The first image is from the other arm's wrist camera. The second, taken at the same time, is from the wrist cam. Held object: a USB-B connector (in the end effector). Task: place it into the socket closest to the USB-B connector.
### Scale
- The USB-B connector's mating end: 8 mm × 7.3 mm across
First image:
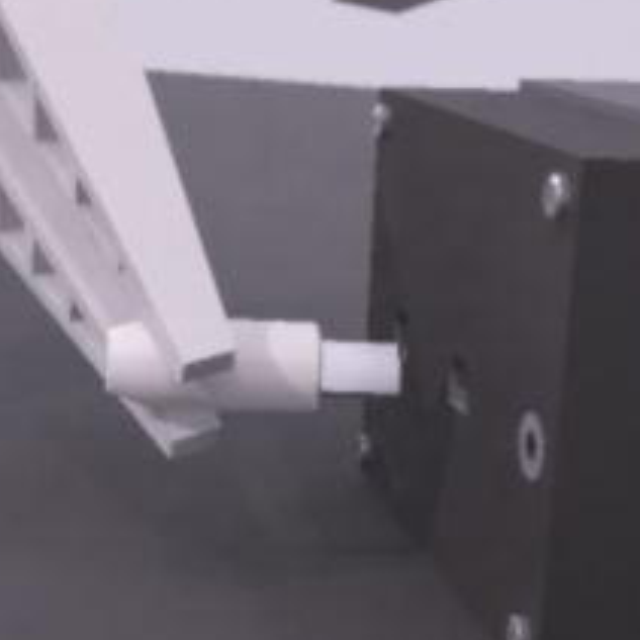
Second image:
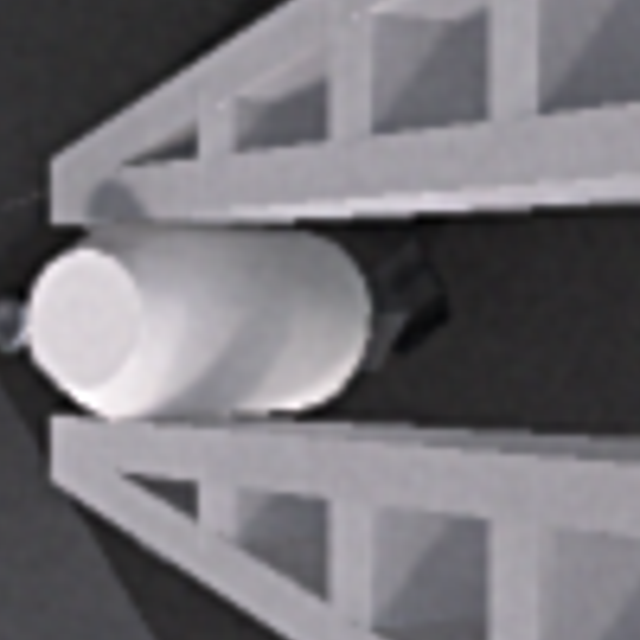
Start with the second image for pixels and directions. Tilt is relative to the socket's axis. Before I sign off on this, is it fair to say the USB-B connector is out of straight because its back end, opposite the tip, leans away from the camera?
No
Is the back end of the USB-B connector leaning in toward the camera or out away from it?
toward
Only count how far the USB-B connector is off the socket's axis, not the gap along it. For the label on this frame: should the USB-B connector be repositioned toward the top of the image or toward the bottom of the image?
Top
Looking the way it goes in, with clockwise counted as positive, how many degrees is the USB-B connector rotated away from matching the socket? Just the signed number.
-22
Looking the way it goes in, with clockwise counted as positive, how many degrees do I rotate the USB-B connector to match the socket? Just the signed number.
+22
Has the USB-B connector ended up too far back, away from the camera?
No
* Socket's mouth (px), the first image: [458, 382]
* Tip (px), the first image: [394, 371]
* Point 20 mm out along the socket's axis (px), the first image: [329, 385]
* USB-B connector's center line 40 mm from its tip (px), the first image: [123, 361]
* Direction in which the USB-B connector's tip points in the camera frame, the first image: [0.98, 0.02, 0.18]
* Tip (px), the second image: [359, 320]
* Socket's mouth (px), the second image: [403, 302]
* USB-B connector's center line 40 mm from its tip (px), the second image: [102, 320]
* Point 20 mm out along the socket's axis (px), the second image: [284, 303]
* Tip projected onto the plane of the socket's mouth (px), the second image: [416, 318]
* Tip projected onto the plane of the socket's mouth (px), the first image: [458, 370]
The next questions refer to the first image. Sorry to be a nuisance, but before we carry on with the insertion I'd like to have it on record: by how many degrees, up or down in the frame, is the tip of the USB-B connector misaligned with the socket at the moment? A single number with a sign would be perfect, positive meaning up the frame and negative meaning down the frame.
-3°
